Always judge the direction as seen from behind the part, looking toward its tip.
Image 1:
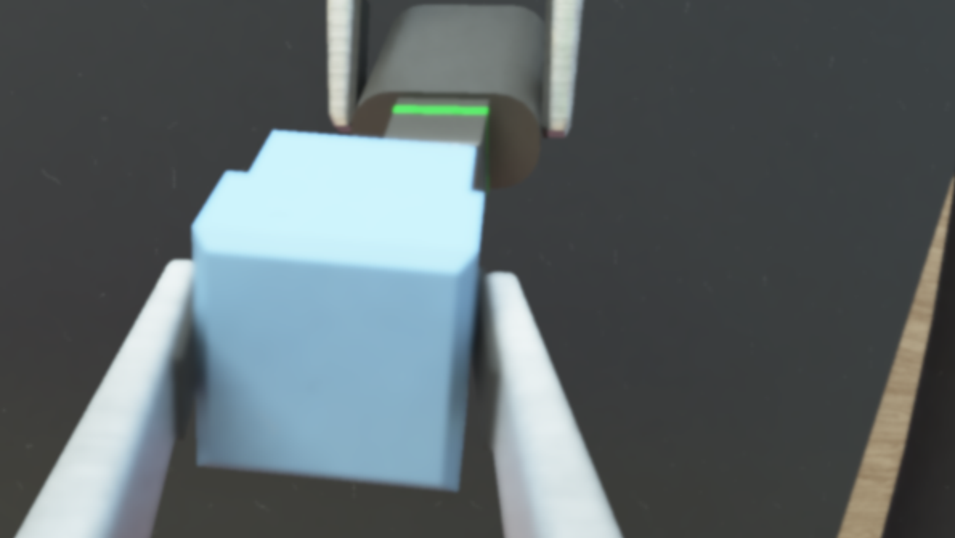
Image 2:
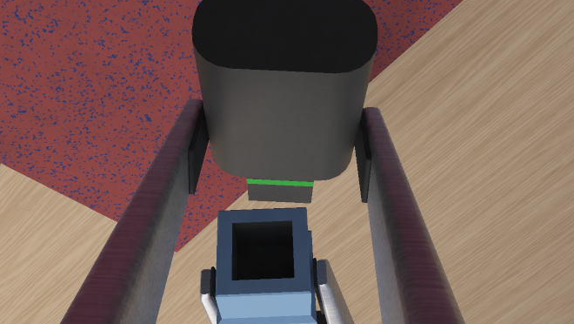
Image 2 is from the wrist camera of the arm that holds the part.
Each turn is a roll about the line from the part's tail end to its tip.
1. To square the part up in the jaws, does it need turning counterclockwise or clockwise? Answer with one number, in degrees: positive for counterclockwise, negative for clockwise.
0
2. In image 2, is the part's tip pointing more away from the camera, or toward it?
Away
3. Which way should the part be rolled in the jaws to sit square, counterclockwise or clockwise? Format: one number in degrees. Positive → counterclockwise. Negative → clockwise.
0
